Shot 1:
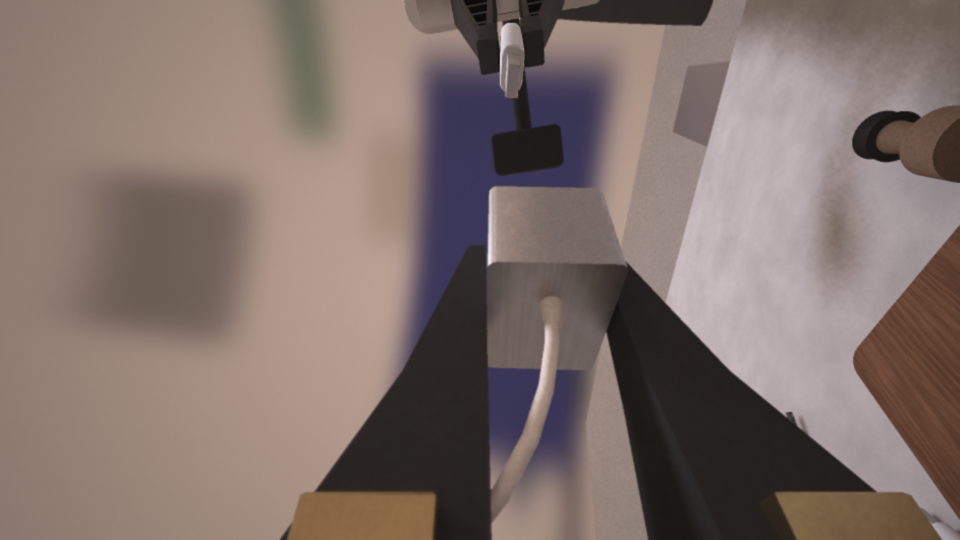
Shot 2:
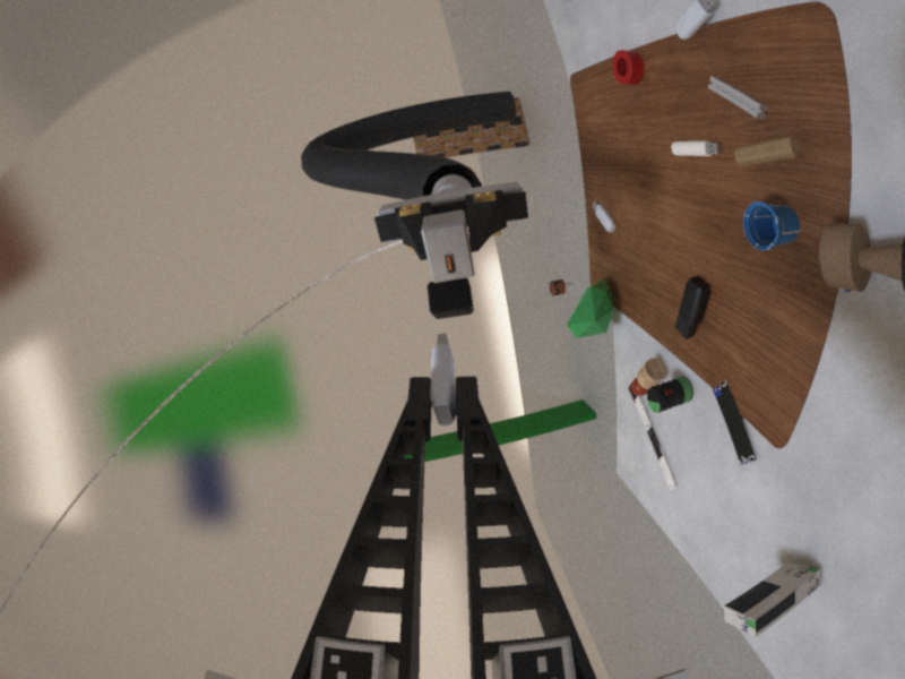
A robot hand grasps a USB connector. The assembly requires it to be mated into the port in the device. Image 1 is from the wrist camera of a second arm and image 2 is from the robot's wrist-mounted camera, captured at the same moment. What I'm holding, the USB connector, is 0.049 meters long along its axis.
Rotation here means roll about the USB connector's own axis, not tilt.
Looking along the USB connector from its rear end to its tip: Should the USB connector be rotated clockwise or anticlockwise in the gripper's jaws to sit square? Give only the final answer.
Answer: Clockwise
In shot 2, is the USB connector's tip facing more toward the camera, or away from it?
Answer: Away
